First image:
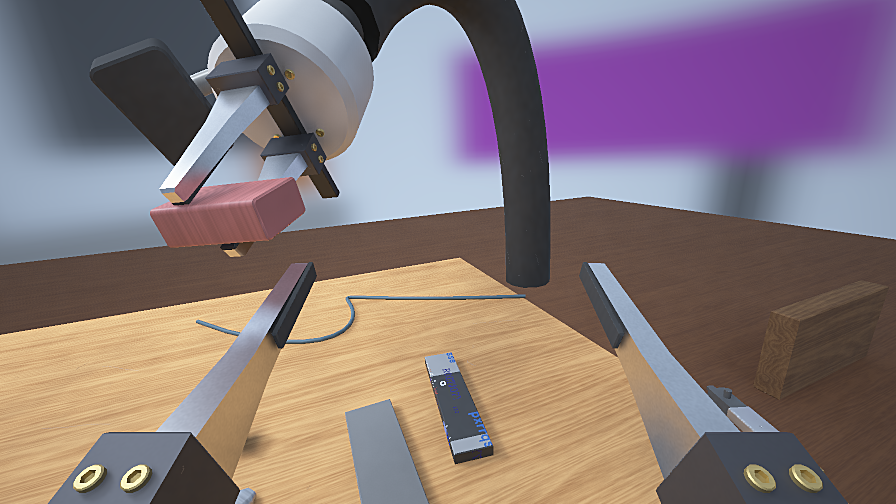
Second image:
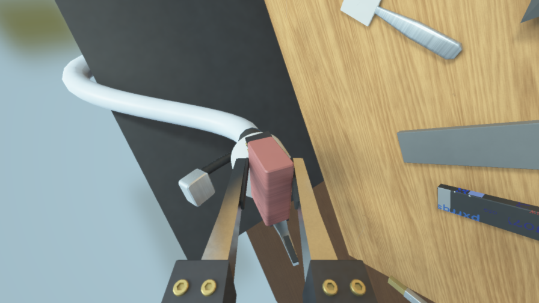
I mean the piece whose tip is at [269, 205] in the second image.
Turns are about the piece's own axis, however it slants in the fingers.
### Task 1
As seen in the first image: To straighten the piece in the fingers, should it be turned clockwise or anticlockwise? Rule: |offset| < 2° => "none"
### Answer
Anticlockwise
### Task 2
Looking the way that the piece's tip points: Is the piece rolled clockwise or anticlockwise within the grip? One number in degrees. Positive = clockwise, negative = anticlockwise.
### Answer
-22.9
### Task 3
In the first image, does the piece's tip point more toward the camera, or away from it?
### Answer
Toward
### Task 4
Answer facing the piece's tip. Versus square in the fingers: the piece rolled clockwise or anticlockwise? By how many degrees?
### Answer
Clockwise, 22.9°
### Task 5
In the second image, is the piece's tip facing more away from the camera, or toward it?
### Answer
Away
